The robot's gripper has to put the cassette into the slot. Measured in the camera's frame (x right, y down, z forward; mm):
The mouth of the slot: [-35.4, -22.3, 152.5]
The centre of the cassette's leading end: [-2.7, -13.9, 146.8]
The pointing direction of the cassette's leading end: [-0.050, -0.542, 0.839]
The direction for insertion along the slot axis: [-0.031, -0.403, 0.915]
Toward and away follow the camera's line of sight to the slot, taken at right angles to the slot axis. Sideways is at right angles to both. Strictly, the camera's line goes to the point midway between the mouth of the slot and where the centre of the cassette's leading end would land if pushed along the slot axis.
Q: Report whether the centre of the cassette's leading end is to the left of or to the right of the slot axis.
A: right

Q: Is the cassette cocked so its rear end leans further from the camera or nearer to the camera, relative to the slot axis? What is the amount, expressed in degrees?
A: 8° further

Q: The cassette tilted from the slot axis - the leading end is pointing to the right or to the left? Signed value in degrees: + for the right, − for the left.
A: -4
